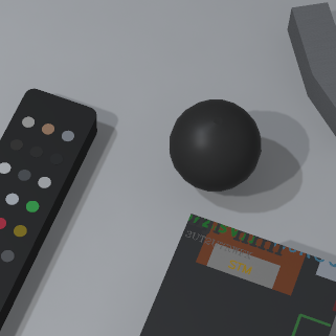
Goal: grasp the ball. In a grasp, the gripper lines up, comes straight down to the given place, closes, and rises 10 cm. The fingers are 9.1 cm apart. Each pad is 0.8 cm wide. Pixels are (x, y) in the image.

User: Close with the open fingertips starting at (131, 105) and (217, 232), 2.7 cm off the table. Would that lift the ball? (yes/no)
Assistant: no
